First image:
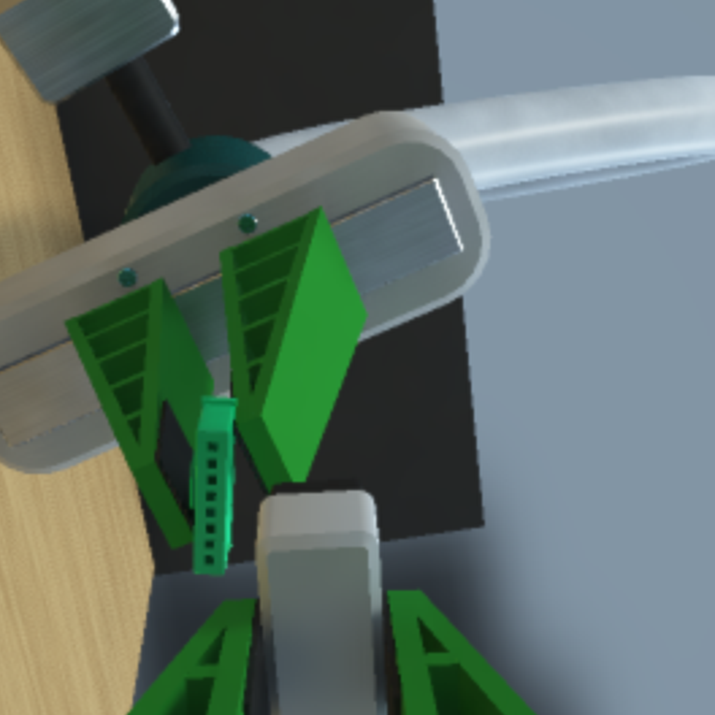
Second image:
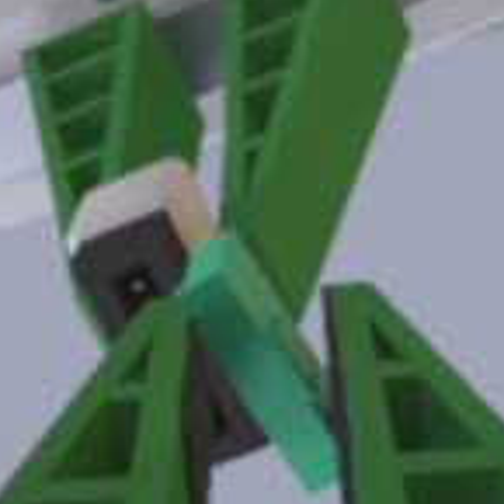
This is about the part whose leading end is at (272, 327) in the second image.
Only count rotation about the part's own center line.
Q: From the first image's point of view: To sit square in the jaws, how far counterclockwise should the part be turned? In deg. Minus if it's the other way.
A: 27
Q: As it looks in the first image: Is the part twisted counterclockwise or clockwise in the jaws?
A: Clockwise
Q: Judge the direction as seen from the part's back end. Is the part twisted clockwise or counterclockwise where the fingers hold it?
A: Counterclockwise
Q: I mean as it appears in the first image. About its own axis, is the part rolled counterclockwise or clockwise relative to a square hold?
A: Clockwise
